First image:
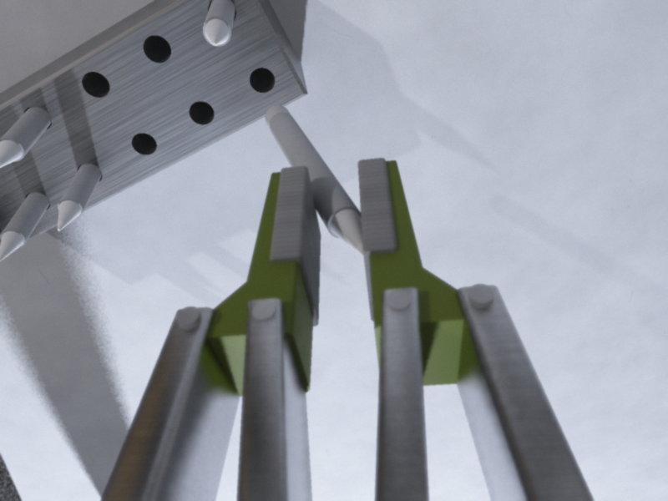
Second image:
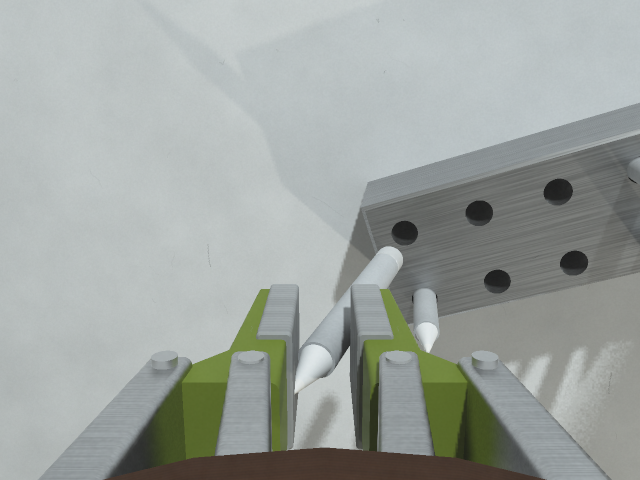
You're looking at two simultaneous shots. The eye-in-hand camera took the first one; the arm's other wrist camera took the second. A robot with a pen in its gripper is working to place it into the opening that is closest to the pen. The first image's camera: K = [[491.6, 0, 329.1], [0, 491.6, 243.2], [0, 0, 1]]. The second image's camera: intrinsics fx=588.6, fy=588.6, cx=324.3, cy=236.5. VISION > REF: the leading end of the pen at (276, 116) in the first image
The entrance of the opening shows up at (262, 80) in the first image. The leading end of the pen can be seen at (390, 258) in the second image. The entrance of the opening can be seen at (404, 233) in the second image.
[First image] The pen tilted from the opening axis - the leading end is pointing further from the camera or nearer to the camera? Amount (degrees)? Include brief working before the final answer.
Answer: Leading end at (276, 116)
50 mm back along its center line: (317, 179)
If it were straight, that would be at (281, 185)
The difference has a component of 3.1 px nearer to the camera
At about 2.96 px/mm, that's 3.1 / 2.96 = 1.0 mm
Its tail end leans asin(1.0 / 50) = 1° that way, so its leading end points further from the camera
Answer: further, 1°

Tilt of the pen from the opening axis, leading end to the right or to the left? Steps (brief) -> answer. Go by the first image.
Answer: Leading end at (276, 116)
50 mm back along its center line: (317, 179)
If it were straight, that would be at (281, 185)
The difference has a component of 35.3 px to the right
At about 3.39 px/mm, that's 35.3 / 3.39 = 10.4 mm
Its tail end leans asin(10.4 / 50) = 12° that way, so its leading end points to the left
Answer: left

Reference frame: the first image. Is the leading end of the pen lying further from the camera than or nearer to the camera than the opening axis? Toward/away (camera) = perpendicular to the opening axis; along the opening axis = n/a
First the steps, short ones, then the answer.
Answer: The first image: leading end at (276, 116), opening at (262, 80)
The second image: leading end at (390, 258), opening at (404, 233)
Let g be the gap along the axis, d the offset away from the first image's camera, and s the offset to the right in the first image
s ≈ 5.1 mm
In the first image it looks 12.8 mm out along the axis: 0.33 g + 0.95 d - 0.03 s = 12.8
In the second image it looks 9.0 mm out along the axis: 0.32 g - 0.93 d - 0.17 s = 9.0
Solving: g = 35.1 mm, d = 1.5 mm
Answer: further
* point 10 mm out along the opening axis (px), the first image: (262, 88)
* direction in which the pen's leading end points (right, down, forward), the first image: [-0.32, -0.56, 0.76]
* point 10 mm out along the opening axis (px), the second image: (404, 241)
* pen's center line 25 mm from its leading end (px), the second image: (371, 284)
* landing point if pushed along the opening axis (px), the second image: (393, 227)
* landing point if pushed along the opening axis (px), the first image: (274, 83)
